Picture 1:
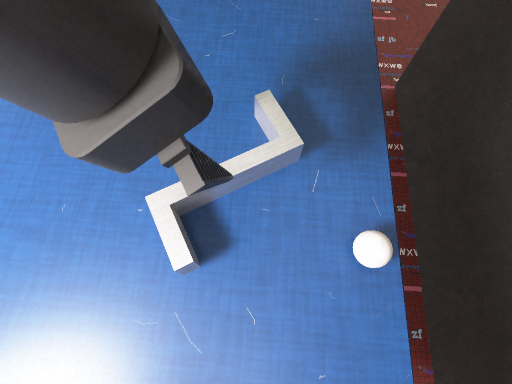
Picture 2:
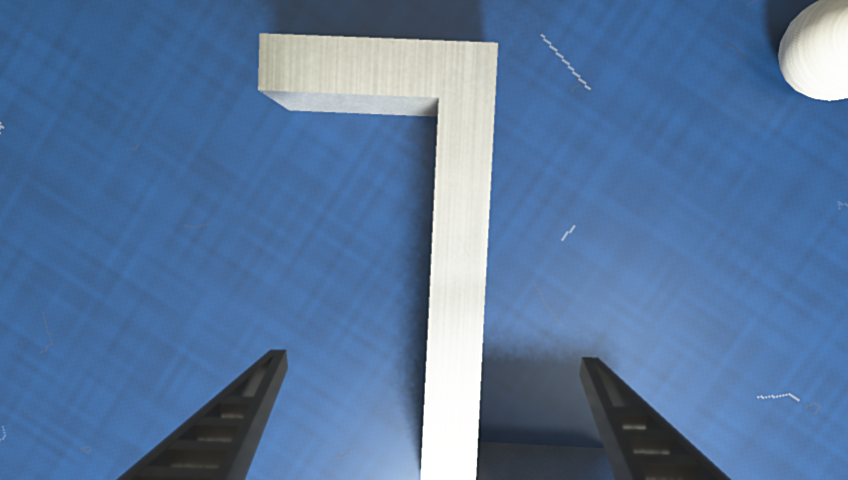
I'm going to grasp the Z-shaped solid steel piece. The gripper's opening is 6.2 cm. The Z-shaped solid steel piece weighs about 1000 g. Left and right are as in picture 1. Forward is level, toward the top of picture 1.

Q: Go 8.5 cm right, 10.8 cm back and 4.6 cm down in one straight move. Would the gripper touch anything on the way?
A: No.
